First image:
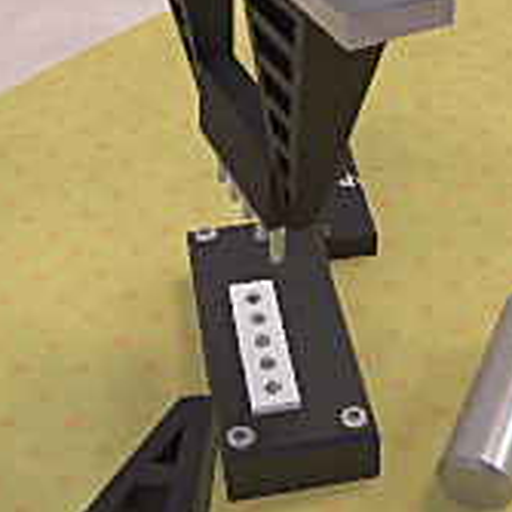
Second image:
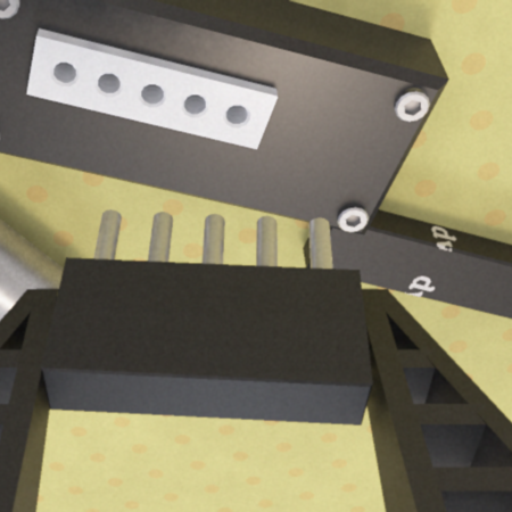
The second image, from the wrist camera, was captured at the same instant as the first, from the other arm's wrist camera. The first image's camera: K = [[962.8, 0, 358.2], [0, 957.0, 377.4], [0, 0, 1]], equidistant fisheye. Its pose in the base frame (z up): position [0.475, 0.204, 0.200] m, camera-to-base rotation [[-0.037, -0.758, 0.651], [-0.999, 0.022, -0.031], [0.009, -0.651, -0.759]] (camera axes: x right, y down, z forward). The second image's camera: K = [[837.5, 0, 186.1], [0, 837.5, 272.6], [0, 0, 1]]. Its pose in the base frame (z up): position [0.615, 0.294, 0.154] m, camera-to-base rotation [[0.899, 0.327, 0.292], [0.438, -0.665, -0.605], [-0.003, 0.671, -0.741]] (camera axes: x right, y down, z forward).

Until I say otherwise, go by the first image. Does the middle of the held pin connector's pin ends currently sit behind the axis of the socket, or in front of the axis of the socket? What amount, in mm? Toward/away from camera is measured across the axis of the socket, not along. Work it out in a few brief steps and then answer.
The first image: leading end at [248, 216], socket at [262, 340]
The second image: leading end at [214, 221], socket at [152, 95]
Let g be the gap along the axis, d the offset away from the first image's camera, and s the offset to the right in the first image
s ≈ -0.6 mm
In the first image it looks 30.1 mm out along the axis: 0.68 g + 0.73 d = 30.1
In the second image it looks 10.9 mm across the axis (right is positive): 0.96 d - 0.26 s = 10.9
Solving: g = 32.3 mm, d = 11.2 mm
Answer: behind, 11.2 mm

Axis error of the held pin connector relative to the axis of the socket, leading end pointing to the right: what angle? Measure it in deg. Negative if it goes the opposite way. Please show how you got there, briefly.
Leading end at [248, 216]
30 mm back along its center line: [251, 115]
If it were straight, that would be at [239, 113]
The difference has a component of 11.8 px to the right
At about 4.54 px/mm, that's 11.8 / 4.54 = 2.6 mm
Its rear end leans asin(2.6 / 30) = 5° that way, so its leading end points to the left
Answer: -5

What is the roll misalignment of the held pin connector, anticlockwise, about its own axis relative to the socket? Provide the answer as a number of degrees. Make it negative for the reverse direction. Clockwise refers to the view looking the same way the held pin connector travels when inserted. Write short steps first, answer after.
Across its leading end, its midline runs from [242, 218] to [254, 214]
Matched to the socket, that would run from [241, 217] to [254, 216]
So it's rolled about 16° anticlockwise
Answer: 16

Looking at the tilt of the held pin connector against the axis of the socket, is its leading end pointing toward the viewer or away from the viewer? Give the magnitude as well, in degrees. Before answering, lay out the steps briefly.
If it were straight, the held pin connector would be seen about 51° from end-on
It's seen about 49° from end-on
Its rear end leans 51 - 49 = 2° toward the viewer, so its leading end points away from the viewer
Answer: away, 2 degrees
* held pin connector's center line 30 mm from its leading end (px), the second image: [205, 377]
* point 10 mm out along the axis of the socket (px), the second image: [150, 125]
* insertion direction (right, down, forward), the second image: [0.00, -0.67, 0.74]
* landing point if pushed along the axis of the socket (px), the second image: [211, 111]
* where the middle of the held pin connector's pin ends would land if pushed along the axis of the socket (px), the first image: [257, 309]

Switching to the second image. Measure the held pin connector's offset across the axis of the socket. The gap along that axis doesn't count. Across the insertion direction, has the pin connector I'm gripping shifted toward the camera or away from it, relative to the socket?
It has shifted away from the camera.

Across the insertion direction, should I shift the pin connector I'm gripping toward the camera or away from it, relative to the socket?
I should shift it toward the camera.

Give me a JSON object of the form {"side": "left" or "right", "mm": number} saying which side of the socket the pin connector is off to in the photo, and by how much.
{"side": "right", "mm": 10.7}

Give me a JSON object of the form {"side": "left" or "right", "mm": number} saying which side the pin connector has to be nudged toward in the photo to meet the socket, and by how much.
{"side": "left", "mm": 10.7}
